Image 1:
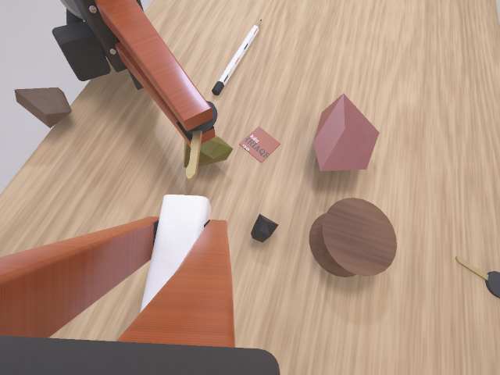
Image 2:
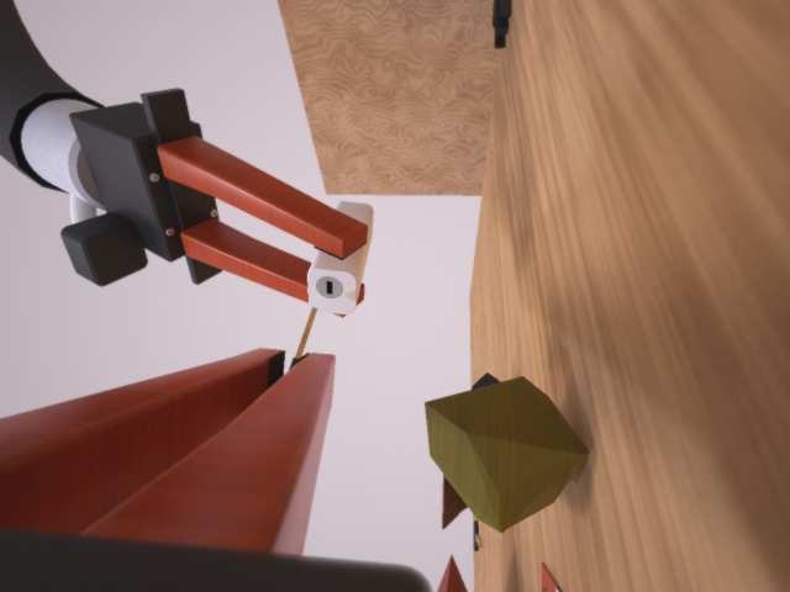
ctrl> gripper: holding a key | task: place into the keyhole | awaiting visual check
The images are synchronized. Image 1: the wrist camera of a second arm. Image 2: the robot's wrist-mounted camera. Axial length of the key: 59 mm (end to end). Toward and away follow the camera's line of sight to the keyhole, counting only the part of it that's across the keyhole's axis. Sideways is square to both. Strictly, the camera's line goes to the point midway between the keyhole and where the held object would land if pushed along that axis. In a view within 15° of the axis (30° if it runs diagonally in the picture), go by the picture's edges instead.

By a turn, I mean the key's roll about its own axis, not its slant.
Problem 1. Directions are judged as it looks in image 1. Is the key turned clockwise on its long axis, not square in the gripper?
No
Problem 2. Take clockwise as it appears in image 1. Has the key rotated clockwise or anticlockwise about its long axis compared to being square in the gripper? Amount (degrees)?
Anticlockwise, 18°
